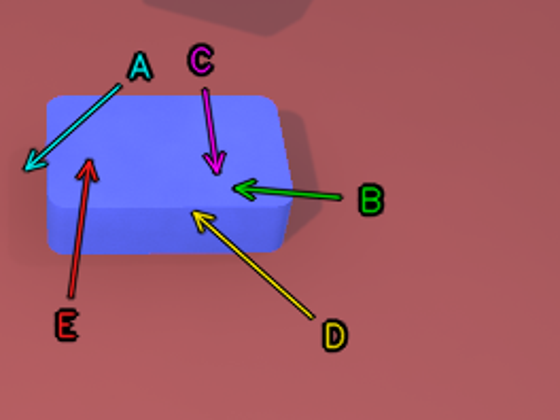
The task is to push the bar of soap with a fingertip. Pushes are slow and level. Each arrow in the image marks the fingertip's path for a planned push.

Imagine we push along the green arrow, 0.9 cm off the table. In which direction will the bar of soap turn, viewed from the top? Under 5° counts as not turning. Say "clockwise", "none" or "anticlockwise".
none
